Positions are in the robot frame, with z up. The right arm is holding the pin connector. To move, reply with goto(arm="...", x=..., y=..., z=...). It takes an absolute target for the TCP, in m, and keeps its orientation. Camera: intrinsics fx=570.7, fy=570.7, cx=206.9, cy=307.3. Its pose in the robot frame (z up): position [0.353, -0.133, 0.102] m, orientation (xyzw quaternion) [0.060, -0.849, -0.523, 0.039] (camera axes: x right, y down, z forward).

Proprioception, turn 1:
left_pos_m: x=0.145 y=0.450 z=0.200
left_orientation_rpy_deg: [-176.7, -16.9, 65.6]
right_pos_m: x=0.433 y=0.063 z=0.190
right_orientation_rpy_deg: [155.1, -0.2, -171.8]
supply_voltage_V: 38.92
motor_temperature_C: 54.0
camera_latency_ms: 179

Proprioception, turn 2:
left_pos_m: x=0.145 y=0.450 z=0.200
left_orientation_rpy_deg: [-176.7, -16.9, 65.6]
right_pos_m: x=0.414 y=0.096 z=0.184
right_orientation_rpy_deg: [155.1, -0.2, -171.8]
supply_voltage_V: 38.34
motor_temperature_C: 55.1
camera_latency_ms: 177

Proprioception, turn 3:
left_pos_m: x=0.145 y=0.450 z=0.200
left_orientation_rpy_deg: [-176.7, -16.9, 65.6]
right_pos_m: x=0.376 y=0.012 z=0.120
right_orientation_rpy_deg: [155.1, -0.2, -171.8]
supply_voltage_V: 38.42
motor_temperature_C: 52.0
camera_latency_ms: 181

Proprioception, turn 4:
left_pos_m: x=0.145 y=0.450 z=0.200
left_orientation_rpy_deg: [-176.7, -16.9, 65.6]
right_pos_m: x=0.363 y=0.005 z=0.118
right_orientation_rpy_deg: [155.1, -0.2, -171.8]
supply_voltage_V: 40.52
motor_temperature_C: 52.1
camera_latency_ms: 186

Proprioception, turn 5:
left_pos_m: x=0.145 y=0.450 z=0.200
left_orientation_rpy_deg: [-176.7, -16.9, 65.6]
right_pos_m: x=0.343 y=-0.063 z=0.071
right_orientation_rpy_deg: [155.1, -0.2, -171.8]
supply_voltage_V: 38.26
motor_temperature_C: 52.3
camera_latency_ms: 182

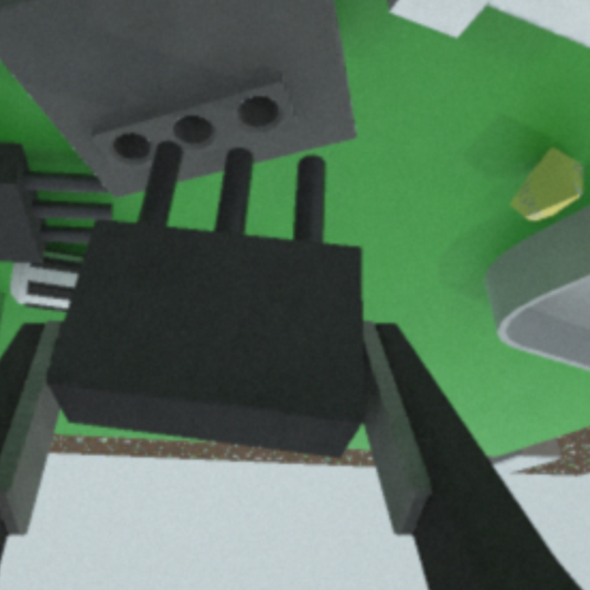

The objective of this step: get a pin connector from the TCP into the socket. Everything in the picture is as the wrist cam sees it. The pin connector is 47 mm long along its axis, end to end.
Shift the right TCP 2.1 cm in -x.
goto(arm="right", x=0.322, y=-0.063, z=0.071)

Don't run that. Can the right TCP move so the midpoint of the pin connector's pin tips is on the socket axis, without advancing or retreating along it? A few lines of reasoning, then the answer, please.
Now at x=0.343 y=-0.063 z=0.071
Move by x=0.008 y=0.003 z=0.000
x: 0.343 + 0.008 = 0.351
y: -0.063 + 0.003 = -0.060
z: 0.071 + 0.000 = 0.071
Answer: goto(arm="right", x=0.351, y=-0.060, z=0.071)
